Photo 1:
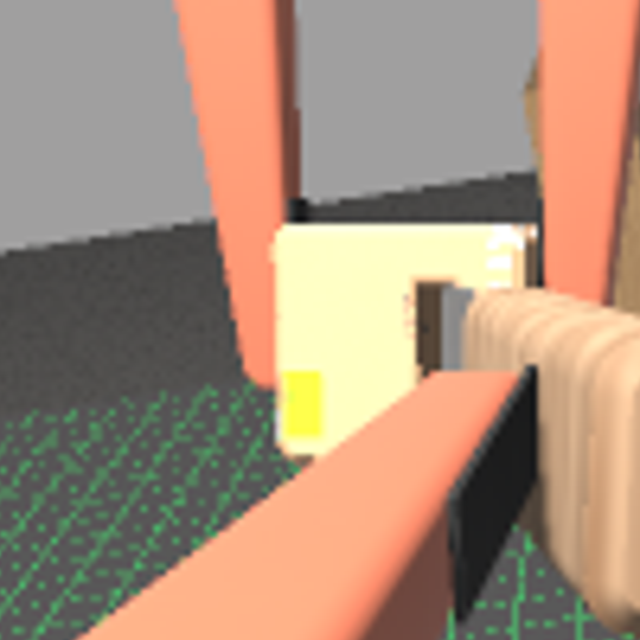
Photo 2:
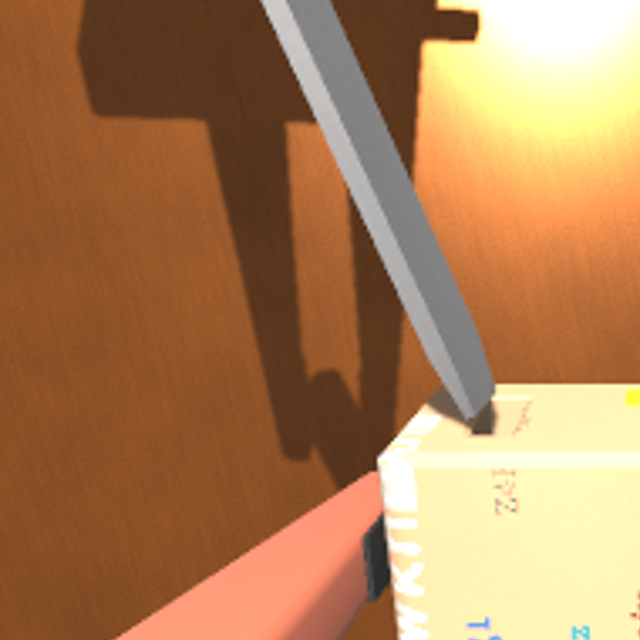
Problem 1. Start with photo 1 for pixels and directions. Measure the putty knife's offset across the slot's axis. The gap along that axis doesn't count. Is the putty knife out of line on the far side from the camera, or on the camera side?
On the camera side, 2 mm.
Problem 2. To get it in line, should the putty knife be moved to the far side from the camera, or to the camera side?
To the far side from the camera, 2 mm.
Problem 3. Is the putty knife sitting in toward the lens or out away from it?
in
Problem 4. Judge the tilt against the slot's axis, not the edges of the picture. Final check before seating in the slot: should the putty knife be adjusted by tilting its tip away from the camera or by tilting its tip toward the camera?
It should be adjusted by tilting its tip 20° toward the camera.
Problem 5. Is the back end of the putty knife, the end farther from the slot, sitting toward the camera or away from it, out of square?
Toward the camera
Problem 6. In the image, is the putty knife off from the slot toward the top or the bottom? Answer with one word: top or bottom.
top
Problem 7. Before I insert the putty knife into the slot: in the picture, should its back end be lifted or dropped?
Lifted
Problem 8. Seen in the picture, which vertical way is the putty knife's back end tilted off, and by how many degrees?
Down, 5°
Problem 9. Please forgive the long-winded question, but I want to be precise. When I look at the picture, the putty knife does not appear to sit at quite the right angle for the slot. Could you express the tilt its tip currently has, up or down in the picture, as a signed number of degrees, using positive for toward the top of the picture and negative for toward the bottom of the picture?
+5°
